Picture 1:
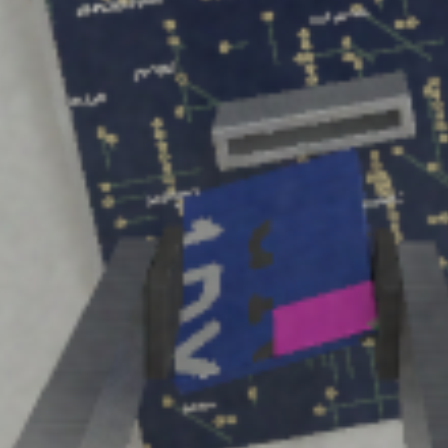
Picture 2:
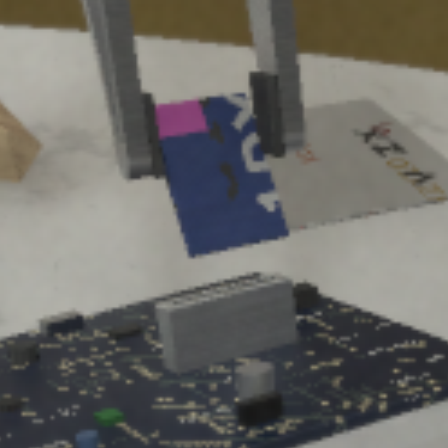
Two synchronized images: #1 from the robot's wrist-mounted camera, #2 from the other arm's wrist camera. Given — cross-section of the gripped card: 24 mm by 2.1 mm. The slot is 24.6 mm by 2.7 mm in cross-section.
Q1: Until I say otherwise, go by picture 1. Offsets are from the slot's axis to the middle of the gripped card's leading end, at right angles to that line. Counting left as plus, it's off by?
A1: 5.4 mm

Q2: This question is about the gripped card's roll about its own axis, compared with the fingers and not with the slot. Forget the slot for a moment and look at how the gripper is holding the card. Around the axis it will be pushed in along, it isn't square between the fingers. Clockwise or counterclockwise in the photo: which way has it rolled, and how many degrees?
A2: counterclockwise, 19 degrees

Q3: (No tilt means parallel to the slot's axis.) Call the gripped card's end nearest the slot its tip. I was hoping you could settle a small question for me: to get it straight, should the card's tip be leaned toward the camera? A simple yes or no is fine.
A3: No

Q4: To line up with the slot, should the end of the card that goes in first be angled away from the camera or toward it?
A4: away

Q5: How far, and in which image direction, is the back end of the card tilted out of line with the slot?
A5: 5° to the right

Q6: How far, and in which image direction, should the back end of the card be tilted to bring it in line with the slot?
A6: 5° to the left

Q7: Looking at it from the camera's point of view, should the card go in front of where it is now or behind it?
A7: front

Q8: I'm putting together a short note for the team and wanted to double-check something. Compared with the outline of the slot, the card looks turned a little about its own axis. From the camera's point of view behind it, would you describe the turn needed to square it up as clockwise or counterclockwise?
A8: Clockwise
